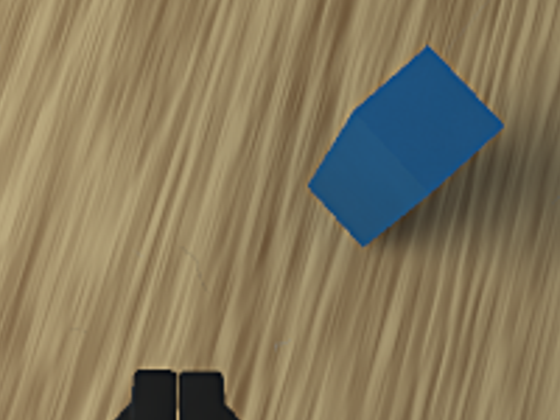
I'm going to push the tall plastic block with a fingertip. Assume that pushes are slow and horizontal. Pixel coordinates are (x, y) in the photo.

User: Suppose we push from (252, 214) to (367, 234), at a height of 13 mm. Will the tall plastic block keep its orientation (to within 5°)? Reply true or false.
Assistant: false
